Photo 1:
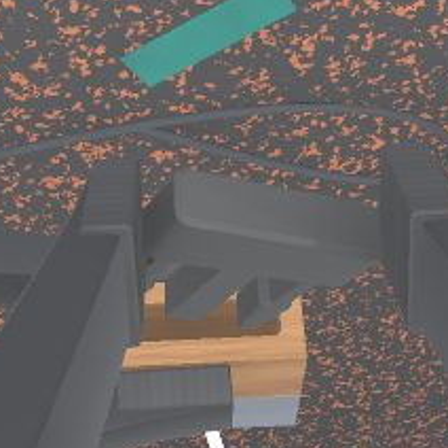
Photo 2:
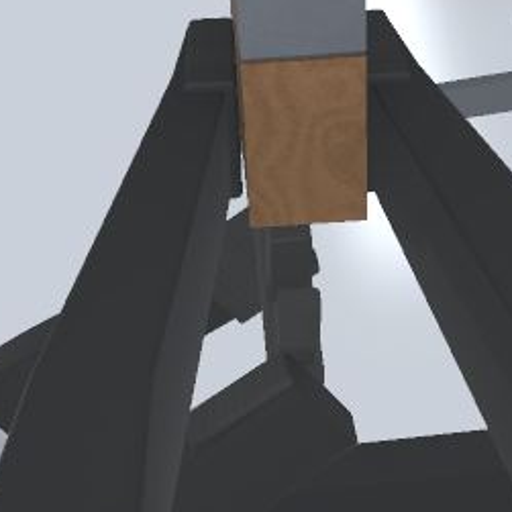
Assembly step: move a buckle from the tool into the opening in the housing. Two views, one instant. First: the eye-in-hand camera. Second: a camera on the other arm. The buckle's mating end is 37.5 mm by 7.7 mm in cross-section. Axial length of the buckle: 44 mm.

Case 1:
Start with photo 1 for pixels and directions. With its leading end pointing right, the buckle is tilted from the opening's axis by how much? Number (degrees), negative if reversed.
-27

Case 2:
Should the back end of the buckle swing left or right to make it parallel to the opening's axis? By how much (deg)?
27° left

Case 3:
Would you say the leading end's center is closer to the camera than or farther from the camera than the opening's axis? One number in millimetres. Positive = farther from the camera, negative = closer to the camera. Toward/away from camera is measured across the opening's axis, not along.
-1

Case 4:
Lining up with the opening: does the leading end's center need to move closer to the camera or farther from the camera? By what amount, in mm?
1 mm farther
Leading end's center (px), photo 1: (180, 302)
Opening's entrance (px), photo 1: (192, 320)
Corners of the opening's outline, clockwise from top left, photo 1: (105, 305), (278, 296), (281, 334), (105, 344)
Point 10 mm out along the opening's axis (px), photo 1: (190, 303)
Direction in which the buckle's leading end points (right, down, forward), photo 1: [-0.41, 0.52, 0.75]
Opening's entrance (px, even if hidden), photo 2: (292, 145)
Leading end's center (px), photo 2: (288, 221)
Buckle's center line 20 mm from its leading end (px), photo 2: (287, 266)
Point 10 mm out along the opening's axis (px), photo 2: (294, 191)
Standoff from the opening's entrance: 15 mm
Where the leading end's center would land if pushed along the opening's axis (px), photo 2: (285, 151)
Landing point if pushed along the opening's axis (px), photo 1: (184, 326)
